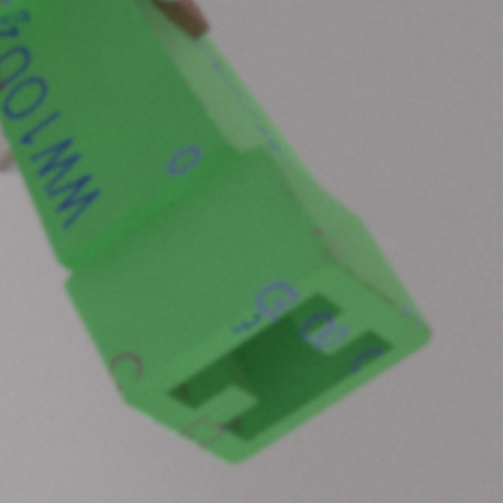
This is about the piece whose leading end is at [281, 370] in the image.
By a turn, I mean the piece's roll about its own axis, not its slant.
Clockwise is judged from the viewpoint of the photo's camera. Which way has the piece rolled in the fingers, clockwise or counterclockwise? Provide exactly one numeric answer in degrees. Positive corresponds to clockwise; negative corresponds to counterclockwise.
+16
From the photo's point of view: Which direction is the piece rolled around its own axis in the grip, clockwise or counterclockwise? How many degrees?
clockwise, 16°
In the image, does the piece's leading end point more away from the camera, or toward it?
toward
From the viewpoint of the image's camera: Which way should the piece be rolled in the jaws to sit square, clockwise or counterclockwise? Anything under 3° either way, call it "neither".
counterclockwise
